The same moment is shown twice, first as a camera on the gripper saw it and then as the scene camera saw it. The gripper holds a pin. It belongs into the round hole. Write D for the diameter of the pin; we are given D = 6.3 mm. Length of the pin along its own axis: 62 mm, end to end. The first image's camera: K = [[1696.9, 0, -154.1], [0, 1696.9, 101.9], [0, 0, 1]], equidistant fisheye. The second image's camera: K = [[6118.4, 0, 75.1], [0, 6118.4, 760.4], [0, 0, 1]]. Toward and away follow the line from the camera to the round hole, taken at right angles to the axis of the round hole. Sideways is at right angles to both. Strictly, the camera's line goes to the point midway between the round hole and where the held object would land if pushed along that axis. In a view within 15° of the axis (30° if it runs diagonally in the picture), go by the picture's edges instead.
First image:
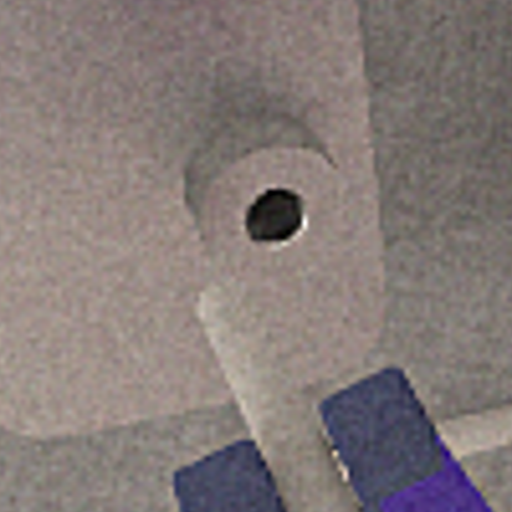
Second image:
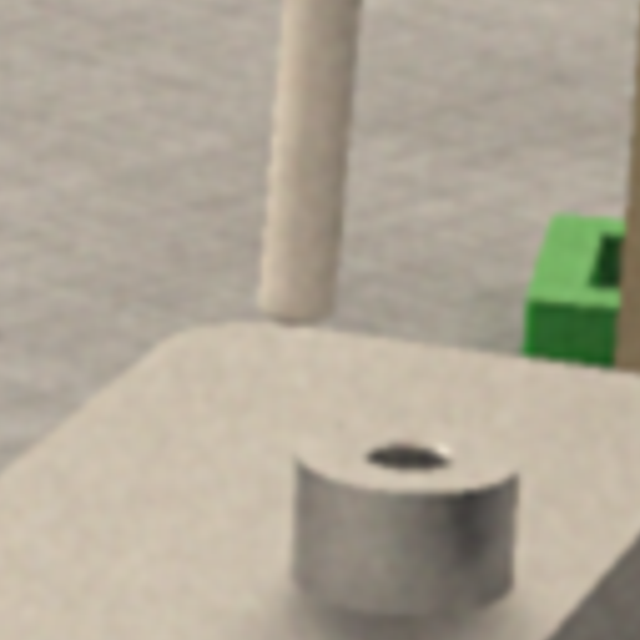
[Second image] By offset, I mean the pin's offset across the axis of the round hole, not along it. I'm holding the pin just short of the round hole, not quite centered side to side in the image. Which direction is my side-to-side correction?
Rightward.

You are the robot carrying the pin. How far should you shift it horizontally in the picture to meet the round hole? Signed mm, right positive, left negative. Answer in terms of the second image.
+9.9 mm

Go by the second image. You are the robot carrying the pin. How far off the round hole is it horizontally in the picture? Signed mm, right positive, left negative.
-9.9 mm

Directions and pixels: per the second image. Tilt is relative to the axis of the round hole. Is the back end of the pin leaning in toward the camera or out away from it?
away

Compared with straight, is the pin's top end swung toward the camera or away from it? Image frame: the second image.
The top end is swung away from the camera.

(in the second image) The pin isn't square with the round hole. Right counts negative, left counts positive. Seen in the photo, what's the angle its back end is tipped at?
-1.9°
